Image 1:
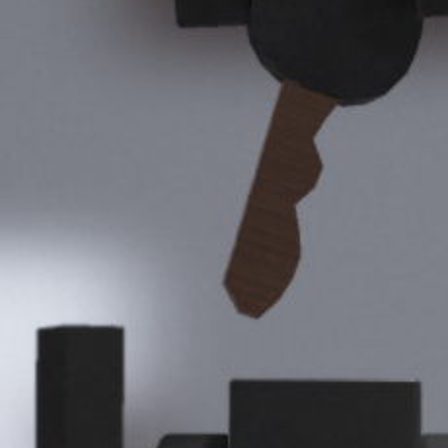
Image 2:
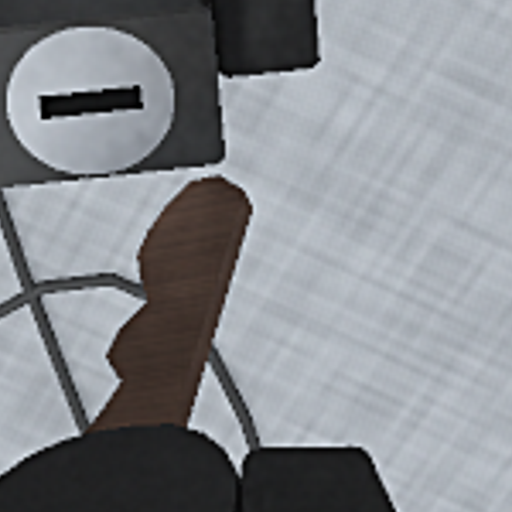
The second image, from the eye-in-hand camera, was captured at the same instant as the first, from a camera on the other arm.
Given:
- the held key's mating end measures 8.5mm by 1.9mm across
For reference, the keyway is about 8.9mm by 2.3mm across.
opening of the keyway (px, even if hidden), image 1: [325, 382]
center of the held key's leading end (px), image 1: [249, 315]
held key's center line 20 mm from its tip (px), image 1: [291, 168]
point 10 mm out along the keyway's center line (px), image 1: [325, 300]
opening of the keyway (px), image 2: [90, 102]
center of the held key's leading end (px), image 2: [209, 186]
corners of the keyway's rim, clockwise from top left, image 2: [37, 96], [140, 85], [143, 108], [41, 119]
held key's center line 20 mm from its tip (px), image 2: [157, 346]
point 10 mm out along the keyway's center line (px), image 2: [90, 161]
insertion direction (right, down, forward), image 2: [0.01, -0.58, 0.82]
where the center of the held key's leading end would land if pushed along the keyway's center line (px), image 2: [205, 134]
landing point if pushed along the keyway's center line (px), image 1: [248, 384]
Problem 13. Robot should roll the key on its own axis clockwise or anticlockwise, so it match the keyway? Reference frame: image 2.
clockwise
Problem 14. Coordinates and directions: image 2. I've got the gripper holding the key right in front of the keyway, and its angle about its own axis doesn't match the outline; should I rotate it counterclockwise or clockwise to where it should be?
Rotate it 17° clockwise.
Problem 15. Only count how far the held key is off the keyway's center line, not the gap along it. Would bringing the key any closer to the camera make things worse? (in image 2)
No
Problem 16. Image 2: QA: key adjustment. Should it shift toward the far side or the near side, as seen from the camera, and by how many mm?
Near side, 4 mm
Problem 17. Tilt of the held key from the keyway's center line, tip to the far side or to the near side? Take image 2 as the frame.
near side
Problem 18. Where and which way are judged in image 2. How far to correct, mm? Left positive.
10 mm
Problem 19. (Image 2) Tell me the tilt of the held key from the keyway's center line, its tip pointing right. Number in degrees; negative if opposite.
+15
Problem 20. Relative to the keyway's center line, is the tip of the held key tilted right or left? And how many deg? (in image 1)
15° left
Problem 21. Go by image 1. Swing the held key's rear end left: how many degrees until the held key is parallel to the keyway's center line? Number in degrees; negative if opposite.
+15
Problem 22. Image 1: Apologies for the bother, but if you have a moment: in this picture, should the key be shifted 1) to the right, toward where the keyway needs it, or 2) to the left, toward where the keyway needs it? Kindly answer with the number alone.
1
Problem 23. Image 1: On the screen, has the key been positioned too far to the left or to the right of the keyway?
It has been positioned too far to the left.
